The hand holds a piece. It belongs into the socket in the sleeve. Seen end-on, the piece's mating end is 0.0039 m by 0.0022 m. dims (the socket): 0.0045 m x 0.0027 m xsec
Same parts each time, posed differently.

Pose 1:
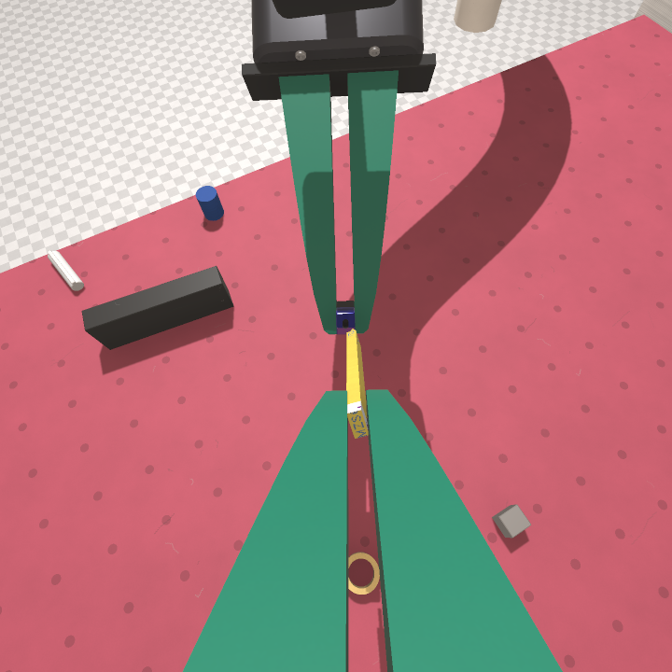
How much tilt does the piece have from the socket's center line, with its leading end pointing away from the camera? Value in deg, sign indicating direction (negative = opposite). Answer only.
0
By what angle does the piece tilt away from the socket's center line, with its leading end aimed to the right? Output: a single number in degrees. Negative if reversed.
0
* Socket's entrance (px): (345, 323)
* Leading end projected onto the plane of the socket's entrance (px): (353, 330)

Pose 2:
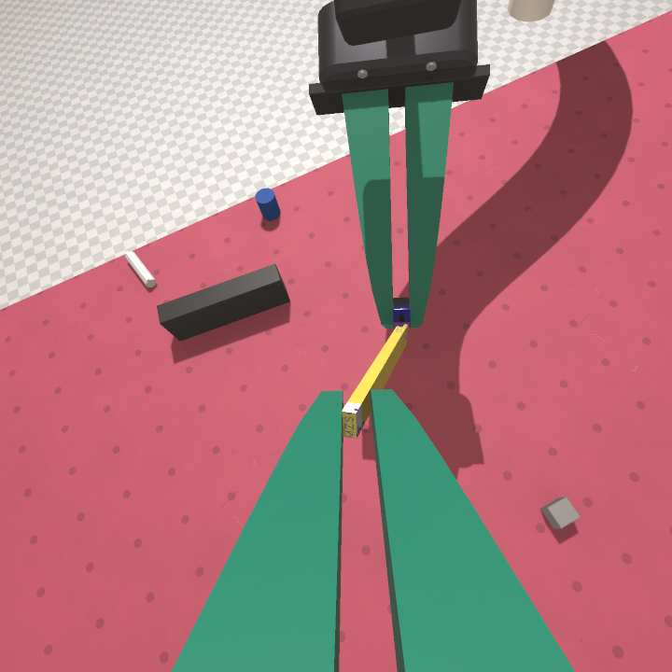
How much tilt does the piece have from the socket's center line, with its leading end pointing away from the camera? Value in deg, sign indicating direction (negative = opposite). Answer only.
-1
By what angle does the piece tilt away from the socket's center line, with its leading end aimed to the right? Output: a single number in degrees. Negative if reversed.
12
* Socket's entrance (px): (401, 318)
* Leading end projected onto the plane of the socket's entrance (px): (404, 311)

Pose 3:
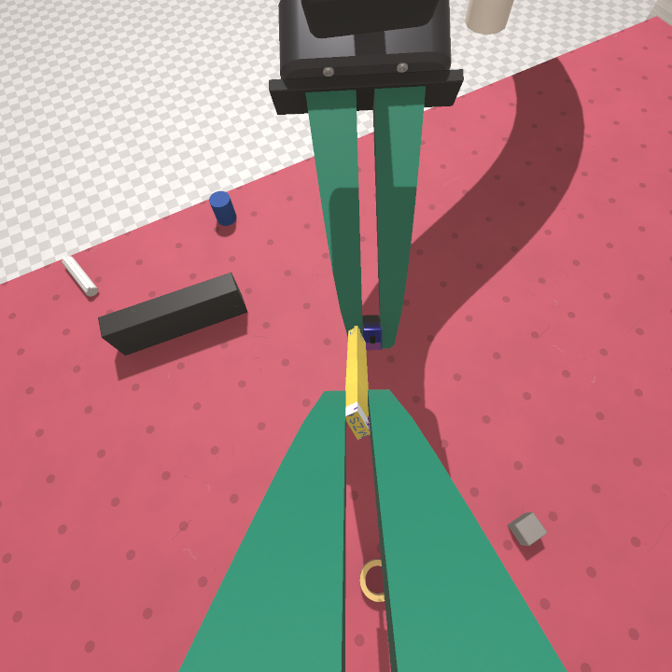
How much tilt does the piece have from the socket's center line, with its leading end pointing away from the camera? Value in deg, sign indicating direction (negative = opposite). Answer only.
-1
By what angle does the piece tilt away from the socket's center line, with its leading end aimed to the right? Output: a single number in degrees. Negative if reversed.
1
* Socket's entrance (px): (372, 339)
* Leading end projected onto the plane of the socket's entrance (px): (356, 327)

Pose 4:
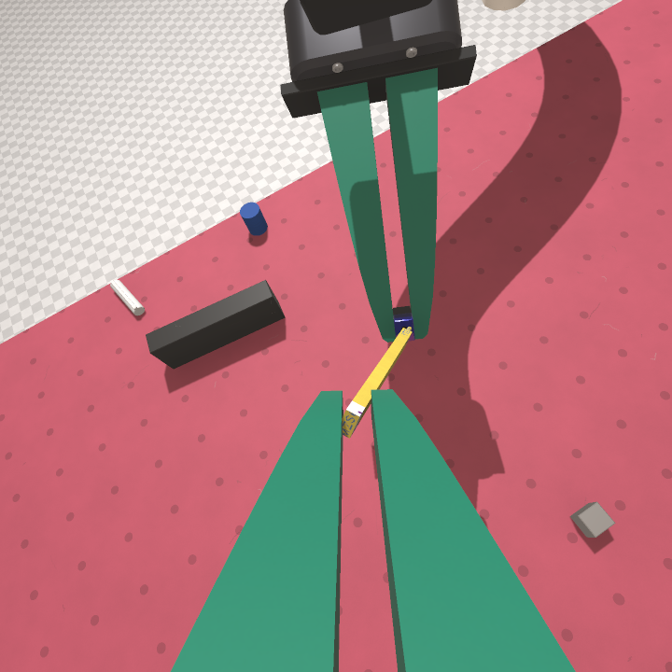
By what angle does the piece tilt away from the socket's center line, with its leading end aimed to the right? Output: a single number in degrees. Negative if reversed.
15
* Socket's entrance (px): (404, 331)
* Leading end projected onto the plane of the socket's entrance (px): (408, 327)

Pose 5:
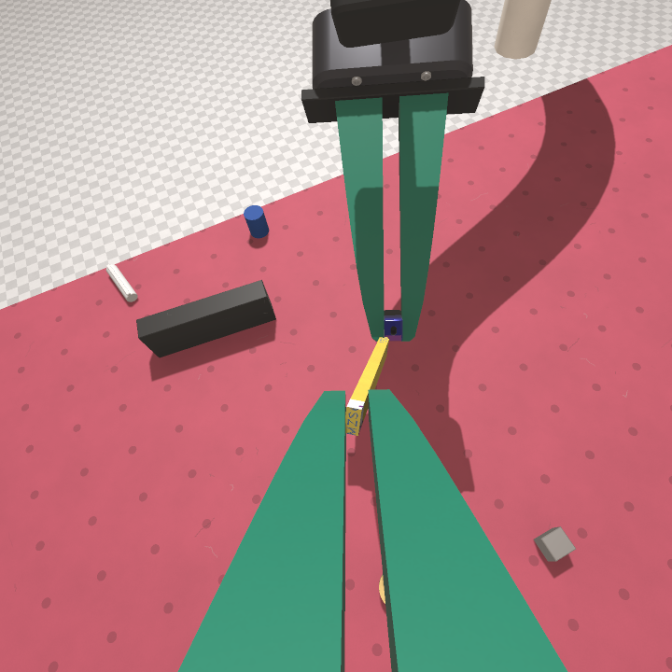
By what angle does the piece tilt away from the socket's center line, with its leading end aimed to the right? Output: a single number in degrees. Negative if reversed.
7
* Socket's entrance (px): (393, 330)
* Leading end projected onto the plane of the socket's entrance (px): (385, 334)

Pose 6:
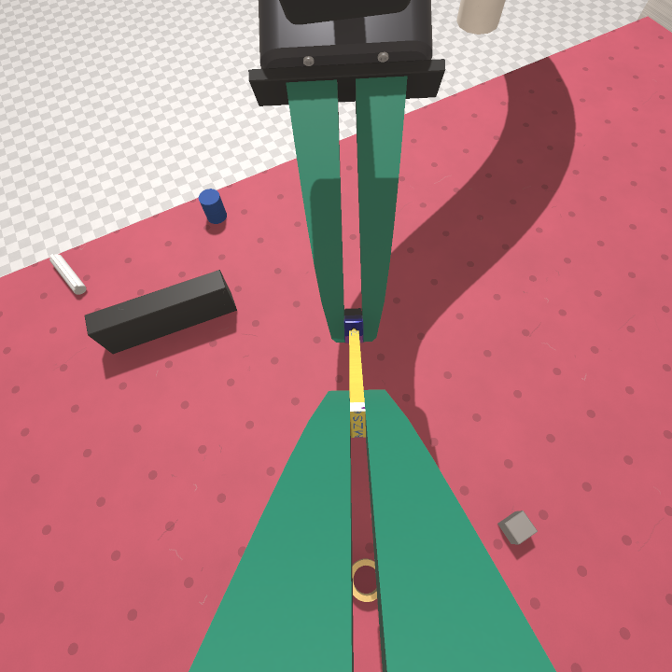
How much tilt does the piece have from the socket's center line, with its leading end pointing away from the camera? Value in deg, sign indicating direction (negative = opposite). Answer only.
0
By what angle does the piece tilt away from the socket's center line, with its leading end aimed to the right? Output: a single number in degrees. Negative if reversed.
0
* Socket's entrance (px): (353, 332)
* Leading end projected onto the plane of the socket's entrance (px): (353, 332)

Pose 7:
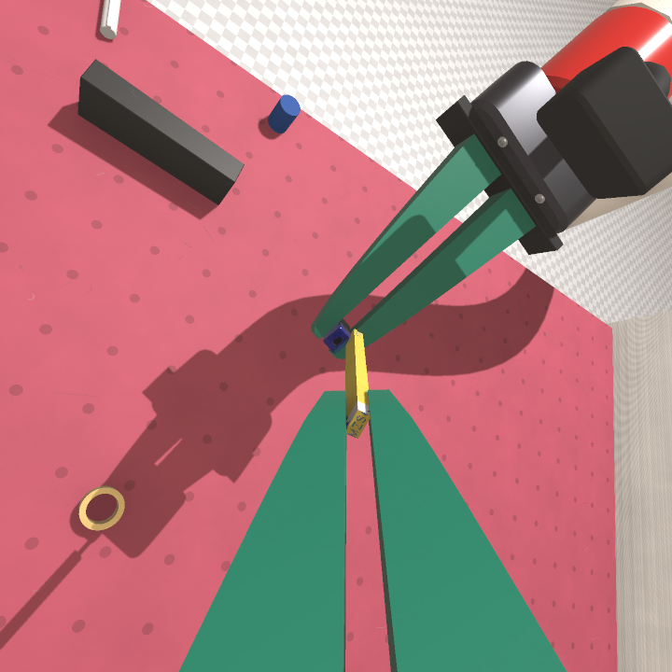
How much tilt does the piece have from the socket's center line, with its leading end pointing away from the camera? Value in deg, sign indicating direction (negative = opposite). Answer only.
-1
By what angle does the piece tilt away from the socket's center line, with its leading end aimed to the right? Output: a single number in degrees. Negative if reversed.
2
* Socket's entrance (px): (337, 341)
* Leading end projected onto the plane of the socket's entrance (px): (353, 332)

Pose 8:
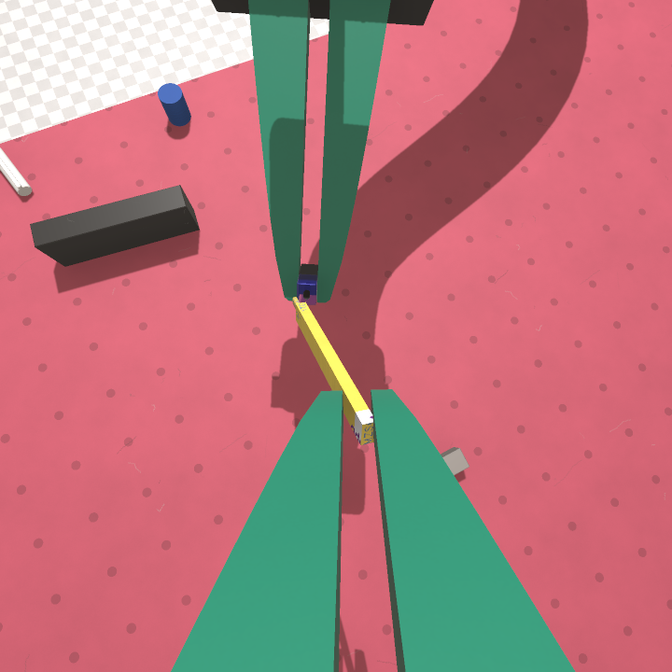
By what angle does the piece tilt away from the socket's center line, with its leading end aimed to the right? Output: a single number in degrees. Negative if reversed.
-20
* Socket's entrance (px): (306, 294)
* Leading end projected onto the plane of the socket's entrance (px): (296, 293)
